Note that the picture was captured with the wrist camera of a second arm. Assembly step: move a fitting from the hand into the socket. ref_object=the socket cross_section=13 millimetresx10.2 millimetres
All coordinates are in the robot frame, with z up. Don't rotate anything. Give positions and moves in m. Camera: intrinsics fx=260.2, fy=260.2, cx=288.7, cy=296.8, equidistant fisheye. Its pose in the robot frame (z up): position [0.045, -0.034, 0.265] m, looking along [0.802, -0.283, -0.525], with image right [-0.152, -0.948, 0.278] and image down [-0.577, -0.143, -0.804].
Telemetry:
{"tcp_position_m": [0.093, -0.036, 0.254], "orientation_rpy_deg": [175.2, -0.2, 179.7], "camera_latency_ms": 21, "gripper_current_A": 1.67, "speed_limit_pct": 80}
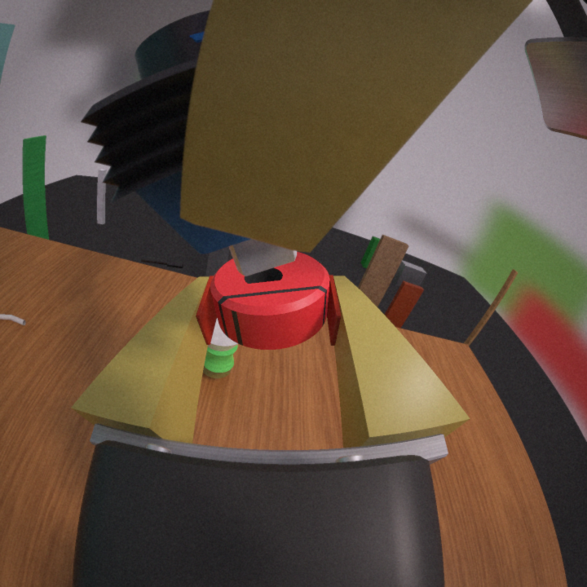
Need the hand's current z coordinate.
0.254 m
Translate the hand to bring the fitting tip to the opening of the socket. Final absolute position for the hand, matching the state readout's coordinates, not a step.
[0.120, -0.042, 0.235]
